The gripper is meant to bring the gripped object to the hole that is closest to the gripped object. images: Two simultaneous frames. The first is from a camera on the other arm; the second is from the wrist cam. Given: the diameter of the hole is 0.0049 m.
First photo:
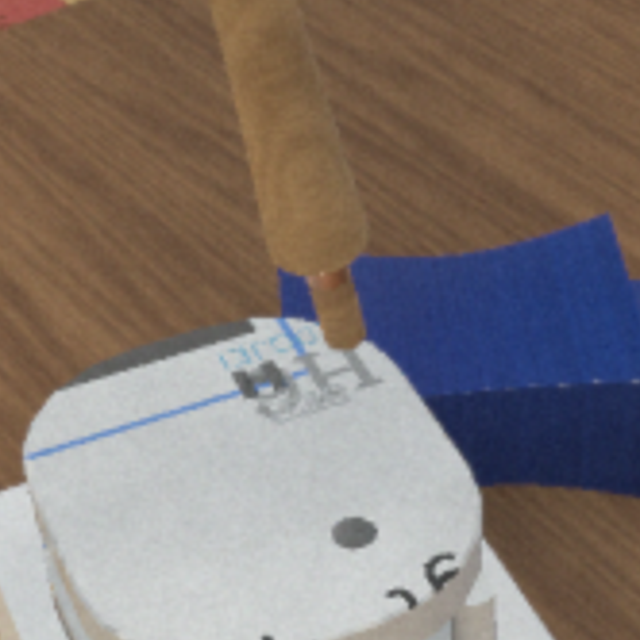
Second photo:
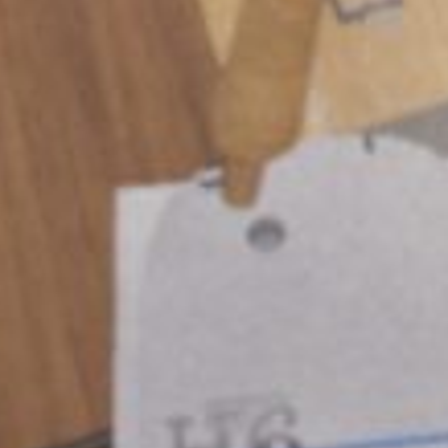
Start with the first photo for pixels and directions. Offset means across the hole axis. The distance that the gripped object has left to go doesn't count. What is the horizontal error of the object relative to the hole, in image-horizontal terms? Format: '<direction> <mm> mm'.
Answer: right 1 mm
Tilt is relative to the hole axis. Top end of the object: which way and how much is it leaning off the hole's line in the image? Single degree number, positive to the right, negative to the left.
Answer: -7°
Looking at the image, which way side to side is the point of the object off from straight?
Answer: Right
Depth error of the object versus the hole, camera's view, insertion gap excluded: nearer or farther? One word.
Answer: farther
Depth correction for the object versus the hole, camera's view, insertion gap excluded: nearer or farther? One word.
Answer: nearer
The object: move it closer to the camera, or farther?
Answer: Closer
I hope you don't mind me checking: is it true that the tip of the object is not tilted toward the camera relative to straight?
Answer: Yes
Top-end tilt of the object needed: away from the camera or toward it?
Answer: The top end needs tilting 8° away from the camera.
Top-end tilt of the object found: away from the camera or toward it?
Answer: The top end is tilted 8° toward the camera.
